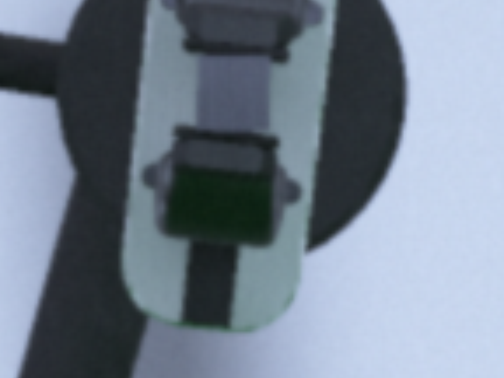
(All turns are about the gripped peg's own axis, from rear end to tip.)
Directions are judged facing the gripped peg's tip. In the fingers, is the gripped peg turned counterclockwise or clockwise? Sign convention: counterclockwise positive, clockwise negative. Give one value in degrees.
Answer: +5
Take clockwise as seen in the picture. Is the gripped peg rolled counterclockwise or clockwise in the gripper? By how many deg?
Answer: counterclockwise, 5°
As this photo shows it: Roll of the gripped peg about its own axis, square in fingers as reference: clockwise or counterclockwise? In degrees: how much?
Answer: counterclockwise, 5°
